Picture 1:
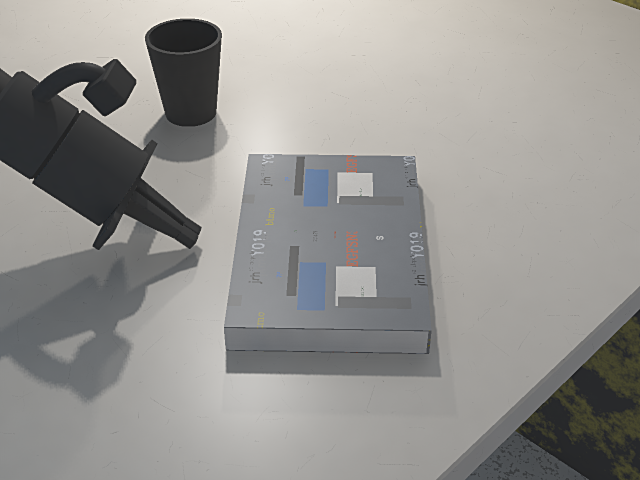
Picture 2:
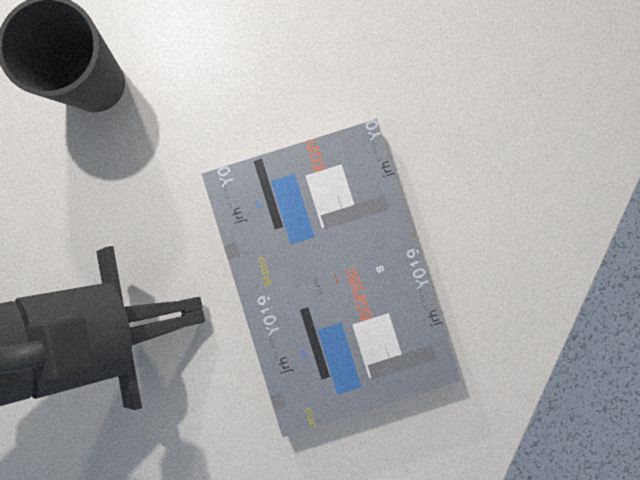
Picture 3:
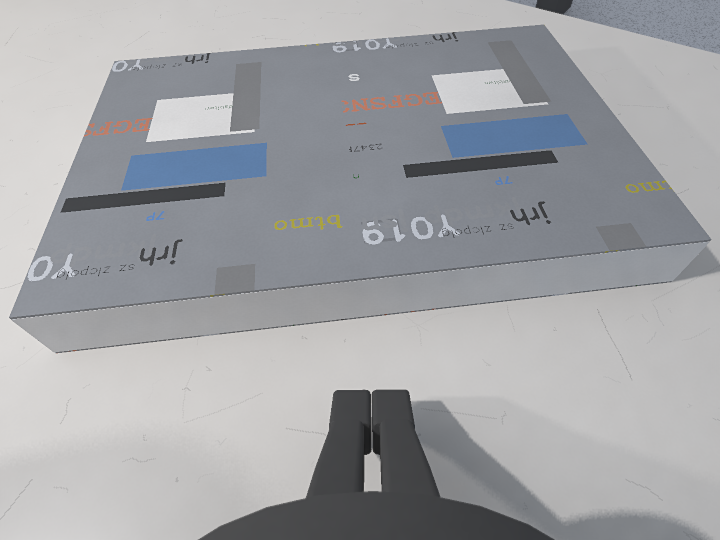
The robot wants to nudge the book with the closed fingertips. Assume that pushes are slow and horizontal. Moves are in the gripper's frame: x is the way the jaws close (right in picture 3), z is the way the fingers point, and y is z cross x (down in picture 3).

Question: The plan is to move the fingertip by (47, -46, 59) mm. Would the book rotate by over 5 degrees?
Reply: Yes.
